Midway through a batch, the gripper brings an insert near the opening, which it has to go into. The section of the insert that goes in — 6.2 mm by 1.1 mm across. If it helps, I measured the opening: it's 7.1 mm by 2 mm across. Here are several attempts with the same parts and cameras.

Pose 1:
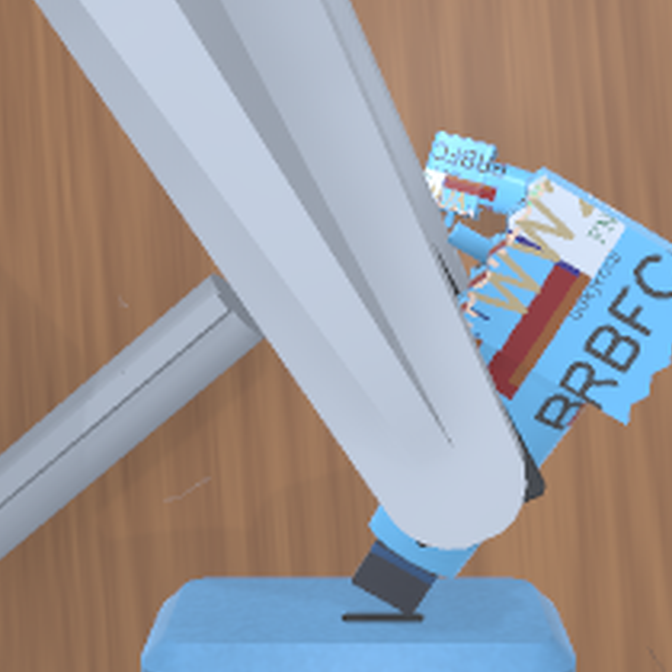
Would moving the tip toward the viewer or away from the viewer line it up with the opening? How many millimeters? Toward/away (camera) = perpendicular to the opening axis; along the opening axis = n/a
0 mm
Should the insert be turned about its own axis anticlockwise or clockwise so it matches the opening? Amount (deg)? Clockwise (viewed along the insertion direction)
4° anticlockwise
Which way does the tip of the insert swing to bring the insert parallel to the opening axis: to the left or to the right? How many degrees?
30° right
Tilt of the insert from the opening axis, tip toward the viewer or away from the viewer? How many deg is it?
8° away
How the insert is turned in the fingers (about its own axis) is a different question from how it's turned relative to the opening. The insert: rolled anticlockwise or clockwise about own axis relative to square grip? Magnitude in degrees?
0°
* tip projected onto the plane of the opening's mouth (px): (381, 617)

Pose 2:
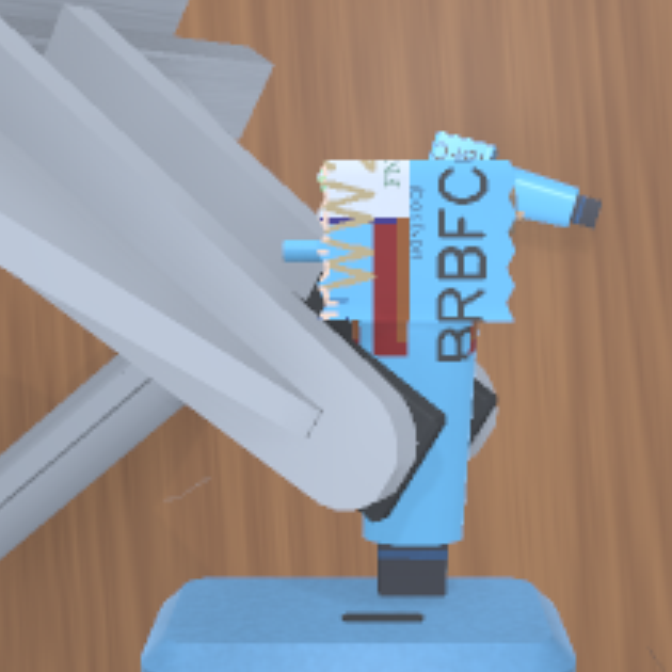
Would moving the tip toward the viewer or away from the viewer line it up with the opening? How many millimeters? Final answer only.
3 mm toward
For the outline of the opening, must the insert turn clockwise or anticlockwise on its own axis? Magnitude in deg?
2° anticlockwise
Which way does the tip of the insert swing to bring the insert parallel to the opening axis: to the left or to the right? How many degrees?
0°
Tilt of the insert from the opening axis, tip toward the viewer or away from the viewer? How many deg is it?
1° toward
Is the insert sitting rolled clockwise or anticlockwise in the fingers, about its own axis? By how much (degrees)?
30° anticlockwise
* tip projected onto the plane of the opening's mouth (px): (412, 606)

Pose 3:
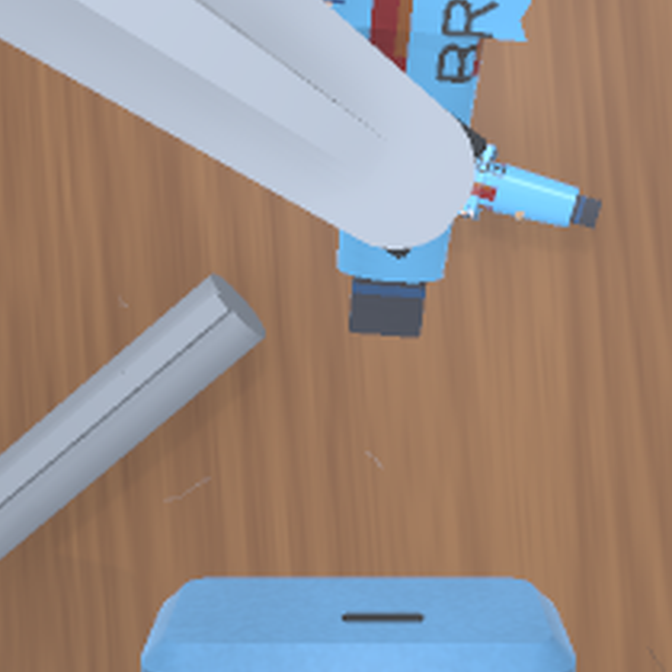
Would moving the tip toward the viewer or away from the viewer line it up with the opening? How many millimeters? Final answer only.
1 mm toward
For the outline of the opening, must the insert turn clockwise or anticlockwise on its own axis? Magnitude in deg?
1° clockwise
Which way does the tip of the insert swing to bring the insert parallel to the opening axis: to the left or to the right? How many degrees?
5° right
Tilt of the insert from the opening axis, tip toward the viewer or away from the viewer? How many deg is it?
10° away
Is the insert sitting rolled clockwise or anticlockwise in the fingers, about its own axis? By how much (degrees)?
9° clockwise
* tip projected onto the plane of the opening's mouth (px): (383, 612)

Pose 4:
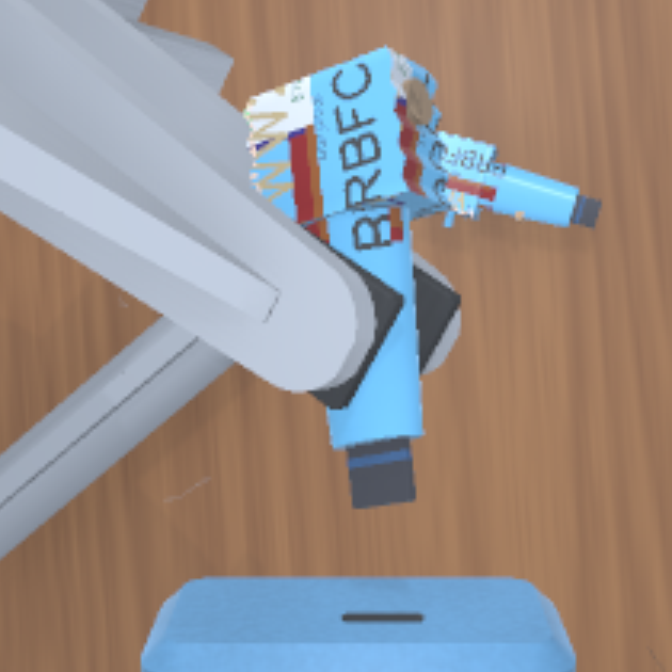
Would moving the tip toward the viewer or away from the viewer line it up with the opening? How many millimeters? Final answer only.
0 mm
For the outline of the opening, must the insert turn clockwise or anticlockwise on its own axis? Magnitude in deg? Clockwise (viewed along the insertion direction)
32° anticlockwise
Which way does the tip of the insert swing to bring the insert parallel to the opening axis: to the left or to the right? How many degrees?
7° left
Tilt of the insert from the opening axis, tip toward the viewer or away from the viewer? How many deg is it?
21° toward
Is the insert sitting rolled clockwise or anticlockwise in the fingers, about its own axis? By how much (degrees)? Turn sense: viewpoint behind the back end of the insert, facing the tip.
3° clockwise
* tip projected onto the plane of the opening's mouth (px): (383, 618)

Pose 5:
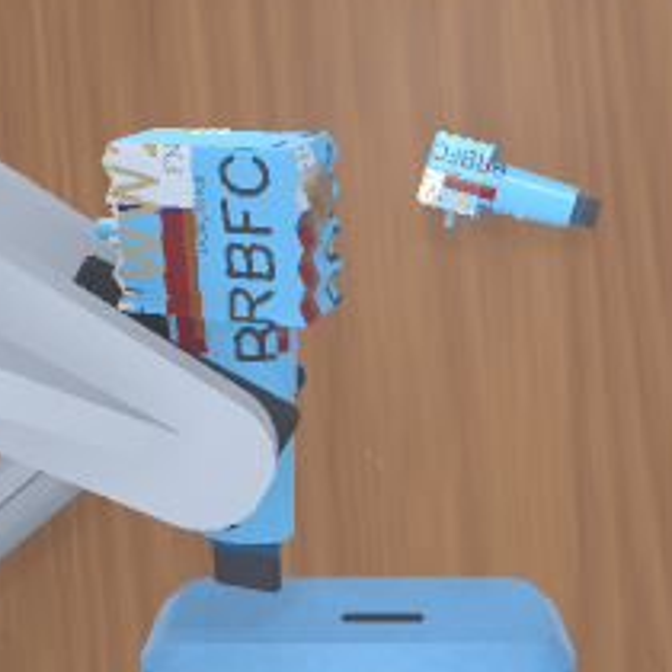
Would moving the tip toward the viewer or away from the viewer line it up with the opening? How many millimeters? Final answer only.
1 mm away
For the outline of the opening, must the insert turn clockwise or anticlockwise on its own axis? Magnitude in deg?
21° anticlockwise
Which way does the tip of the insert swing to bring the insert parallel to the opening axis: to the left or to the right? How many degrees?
2° left
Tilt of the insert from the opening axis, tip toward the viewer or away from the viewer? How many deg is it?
9° away
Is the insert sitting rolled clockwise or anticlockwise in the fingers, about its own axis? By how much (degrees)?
21° clockwise
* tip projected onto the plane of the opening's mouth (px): (249, 622)

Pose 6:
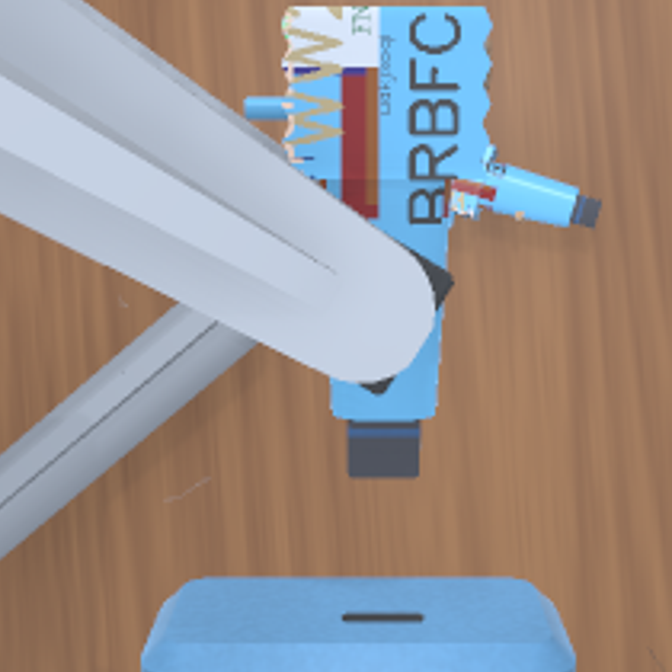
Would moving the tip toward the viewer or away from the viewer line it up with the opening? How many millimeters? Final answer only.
0 mm
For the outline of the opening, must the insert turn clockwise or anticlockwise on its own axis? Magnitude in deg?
0°
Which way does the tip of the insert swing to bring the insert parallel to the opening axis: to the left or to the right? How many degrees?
0°
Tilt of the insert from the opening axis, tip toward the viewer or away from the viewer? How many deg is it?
0°
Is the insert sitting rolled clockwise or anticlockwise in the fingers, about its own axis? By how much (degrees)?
0°
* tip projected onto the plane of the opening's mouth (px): (383, 617)
